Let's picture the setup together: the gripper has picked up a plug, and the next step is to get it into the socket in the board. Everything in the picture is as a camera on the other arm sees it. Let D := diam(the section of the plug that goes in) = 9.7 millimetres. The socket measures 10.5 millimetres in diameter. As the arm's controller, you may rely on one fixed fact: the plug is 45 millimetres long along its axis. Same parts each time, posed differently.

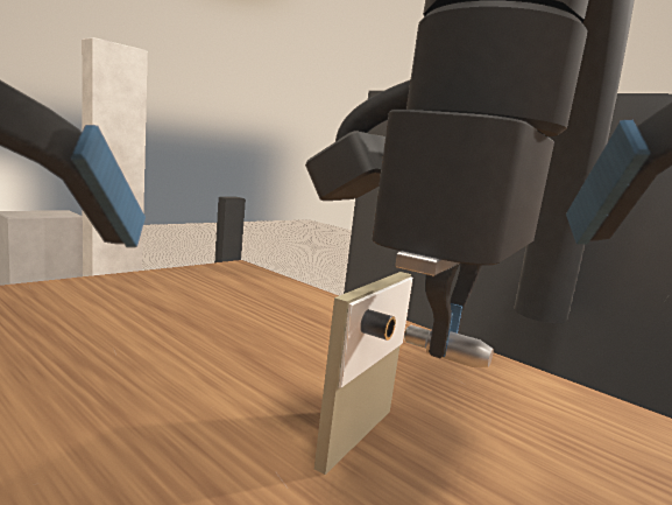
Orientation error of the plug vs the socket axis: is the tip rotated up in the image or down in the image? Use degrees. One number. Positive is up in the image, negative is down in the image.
0

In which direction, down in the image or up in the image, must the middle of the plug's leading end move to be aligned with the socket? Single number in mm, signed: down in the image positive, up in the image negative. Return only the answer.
0.0
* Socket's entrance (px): x=390, y=328

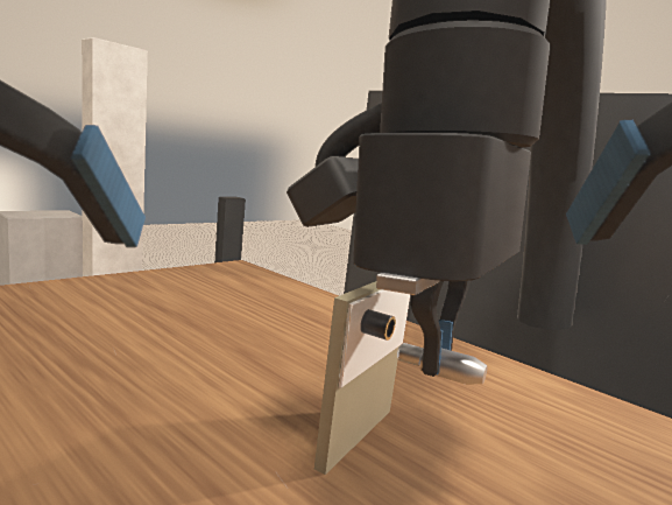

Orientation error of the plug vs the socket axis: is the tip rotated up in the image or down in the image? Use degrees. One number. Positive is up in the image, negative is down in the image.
-2

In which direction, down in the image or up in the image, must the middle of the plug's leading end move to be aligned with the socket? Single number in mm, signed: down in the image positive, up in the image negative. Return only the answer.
-10.2
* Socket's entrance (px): x=390, y=328

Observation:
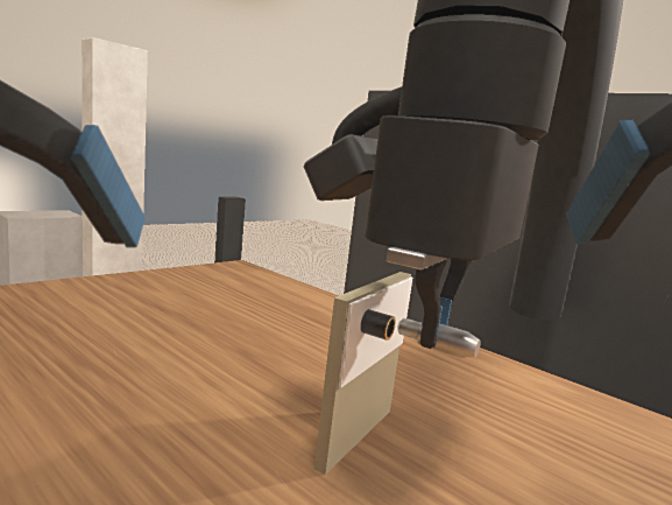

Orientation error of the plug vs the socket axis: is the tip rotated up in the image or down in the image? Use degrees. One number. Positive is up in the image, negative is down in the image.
0

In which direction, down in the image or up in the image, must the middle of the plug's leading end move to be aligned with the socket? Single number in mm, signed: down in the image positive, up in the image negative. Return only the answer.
3.0
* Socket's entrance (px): x=390, y=328
